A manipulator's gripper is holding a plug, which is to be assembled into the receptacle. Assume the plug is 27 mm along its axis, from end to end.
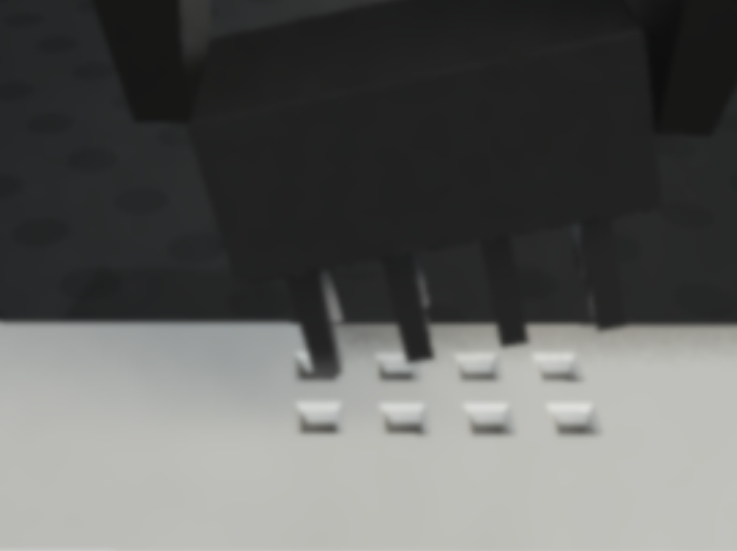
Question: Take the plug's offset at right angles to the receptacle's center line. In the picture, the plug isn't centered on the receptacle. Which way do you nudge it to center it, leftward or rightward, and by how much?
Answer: Leftward, 1.3 mm
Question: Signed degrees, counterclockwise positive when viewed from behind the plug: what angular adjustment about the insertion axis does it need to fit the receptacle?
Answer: +2.2
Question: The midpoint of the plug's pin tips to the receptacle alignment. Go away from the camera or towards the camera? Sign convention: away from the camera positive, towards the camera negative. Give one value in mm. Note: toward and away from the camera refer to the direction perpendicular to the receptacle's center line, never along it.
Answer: 4.7
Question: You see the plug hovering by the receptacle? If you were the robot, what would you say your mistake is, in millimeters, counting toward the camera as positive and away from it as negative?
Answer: +4.7 mm
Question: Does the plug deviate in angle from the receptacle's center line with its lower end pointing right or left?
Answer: right
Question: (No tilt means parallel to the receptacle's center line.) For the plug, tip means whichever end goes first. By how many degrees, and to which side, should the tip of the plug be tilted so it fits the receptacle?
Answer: 13.8° to the left
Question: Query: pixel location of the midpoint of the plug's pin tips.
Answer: [462, 318]
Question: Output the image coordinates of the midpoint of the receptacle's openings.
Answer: [441, 391]
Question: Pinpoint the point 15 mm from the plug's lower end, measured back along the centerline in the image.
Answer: [431, 171]
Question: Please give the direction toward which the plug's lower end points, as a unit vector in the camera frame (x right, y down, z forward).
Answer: [0.24, 0.85, 0.47]
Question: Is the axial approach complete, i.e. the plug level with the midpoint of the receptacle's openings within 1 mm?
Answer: no
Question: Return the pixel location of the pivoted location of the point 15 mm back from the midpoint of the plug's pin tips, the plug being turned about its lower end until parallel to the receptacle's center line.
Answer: [476, 167]
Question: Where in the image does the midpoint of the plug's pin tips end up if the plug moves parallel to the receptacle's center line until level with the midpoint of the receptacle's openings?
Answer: [452, 424]
